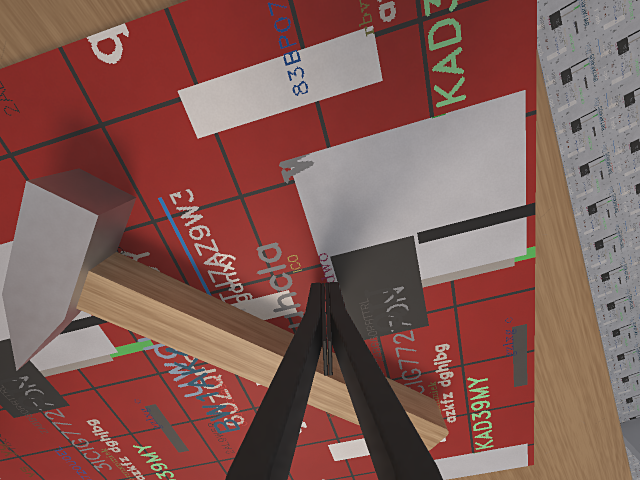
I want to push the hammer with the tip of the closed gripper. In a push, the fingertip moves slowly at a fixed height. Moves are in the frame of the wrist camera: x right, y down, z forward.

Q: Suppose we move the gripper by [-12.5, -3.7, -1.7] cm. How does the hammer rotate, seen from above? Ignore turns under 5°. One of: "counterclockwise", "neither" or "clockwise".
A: counterclockwise
